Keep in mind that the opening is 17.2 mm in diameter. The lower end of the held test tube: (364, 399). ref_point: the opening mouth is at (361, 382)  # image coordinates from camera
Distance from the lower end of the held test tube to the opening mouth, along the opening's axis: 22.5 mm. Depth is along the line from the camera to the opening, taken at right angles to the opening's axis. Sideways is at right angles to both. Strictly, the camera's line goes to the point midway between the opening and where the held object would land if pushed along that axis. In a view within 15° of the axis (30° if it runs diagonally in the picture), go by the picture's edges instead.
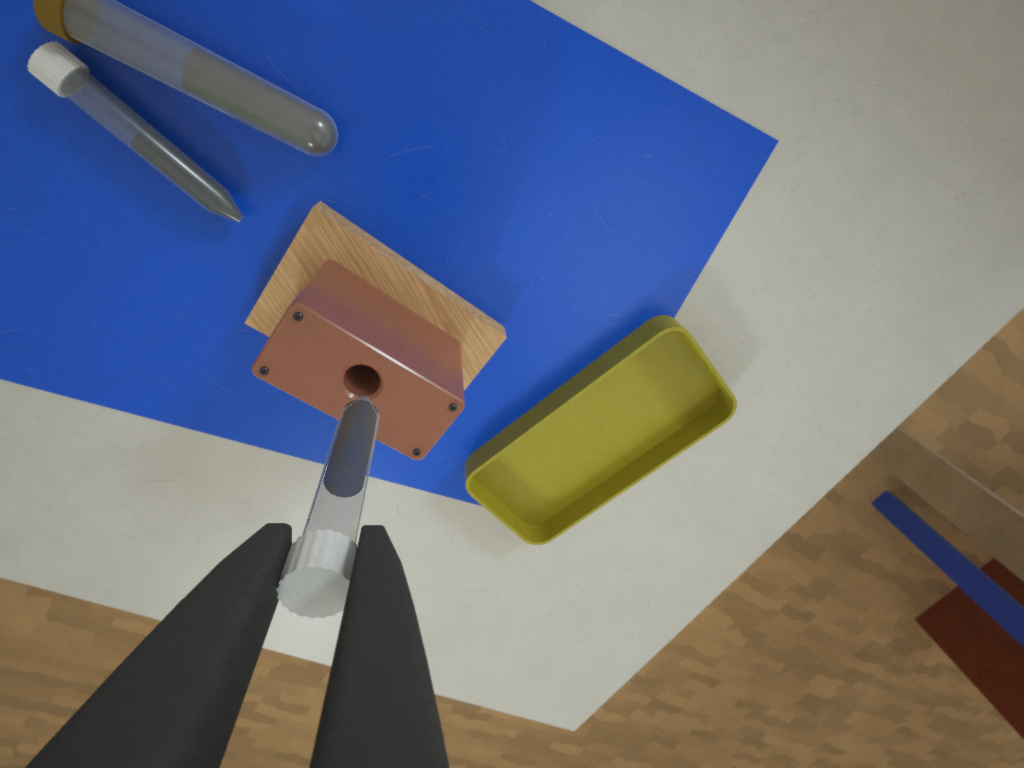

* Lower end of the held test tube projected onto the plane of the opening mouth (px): (371, 376)
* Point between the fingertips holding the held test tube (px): (327, 543)
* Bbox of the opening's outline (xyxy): [342, 366, 380, 398]
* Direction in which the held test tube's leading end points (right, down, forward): [-0.12, -0.47, 0.88]
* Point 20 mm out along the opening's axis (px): (354, 403)
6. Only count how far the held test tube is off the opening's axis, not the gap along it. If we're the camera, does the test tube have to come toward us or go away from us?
away from us
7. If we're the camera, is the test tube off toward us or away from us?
toward us
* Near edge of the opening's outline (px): (366, 366)
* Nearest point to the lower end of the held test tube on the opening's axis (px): (354, 406)
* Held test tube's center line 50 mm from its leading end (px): (346, 470)
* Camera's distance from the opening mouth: 25.7 cm
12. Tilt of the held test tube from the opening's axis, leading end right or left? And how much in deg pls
Left, 1°
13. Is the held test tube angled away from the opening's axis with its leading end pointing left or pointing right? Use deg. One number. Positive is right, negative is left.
-1
